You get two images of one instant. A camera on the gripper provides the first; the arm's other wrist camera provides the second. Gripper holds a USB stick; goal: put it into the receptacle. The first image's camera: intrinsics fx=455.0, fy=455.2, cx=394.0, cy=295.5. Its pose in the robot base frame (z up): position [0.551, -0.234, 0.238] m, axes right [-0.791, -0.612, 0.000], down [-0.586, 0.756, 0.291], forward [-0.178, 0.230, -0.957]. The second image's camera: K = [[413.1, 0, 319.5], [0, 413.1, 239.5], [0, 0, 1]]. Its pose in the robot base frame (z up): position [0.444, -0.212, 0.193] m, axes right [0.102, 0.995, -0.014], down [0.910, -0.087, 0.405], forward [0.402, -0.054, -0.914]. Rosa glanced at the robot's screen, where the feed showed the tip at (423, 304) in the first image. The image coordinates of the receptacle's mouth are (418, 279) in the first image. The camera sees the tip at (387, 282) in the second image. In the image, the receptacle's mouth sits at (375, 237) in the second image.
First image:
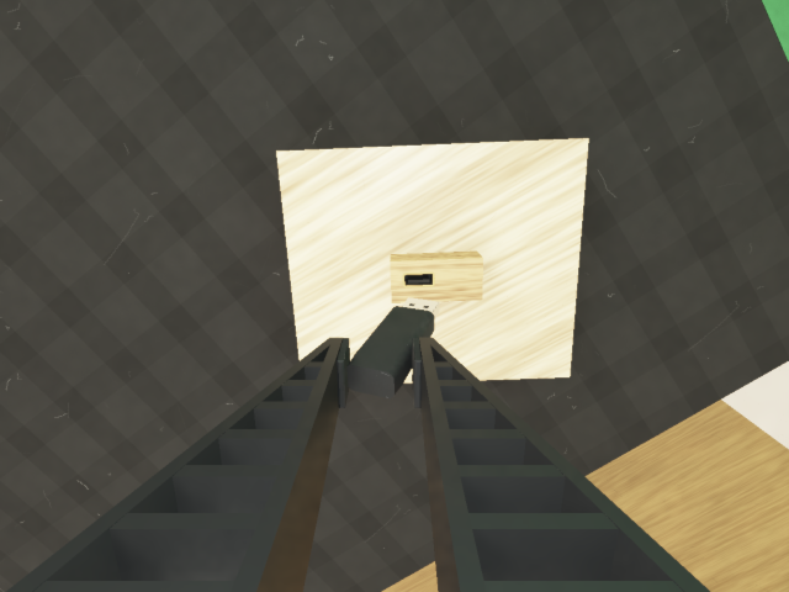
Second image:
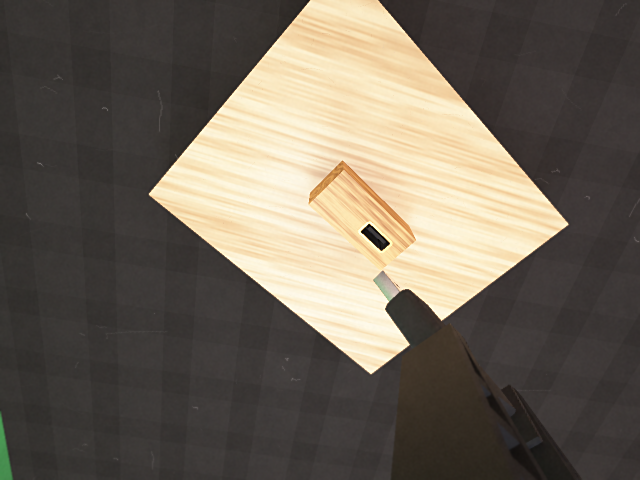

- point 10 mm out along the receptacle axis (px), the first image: (419, 285)
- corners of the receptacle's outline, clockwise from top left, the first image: (404, 274), (432, 273), (433, 284), (404, 285)
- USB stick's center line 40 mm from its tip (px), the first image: (382, 362)
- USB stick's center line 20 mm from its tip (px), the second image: (421, 325)
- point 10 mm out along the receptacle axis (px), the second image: (378, 248)
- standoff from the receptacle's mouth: 36.1 mm
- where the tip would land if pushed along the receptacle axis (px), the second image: (375, 237)
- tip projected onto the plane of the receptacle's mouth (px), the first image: (418, 279)

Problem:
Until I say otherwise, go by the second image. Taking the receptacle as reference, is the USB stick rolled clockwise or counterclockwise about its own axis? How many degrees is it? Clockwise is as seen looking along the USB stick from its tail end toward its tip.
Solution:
clockwise, 2.3 degrees

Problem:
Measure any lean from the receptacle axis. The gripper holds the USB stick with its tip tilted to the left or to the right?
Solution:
The tip is tilted to the left.

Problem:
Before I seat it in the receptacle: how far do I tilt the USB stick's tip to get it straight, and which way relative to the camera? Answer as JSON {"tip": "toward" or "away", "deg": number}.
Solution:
{"tip": "away", "deg": 15.1}

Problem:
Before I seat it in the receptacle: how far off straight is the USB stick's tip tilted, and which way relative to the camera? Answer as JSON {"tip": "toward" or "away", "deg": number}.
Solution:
{"tip": "toward", "deg": 15.1}

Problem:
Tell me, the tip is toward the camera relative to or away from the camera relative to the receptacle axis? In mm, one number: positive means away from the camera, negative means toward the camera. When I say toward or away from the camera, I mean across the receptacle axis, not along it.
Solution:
0.0

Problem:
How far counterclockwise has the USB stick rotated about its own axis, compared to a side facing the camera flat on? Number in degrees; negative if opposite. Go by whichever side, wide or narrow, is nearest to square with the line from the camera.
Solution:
8.5

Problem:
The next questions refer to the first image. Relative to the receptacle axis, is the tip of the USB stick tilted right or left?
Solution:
right

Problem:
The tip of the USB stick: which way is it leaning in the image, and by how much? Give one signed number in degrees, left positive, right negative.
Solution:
-22.3°
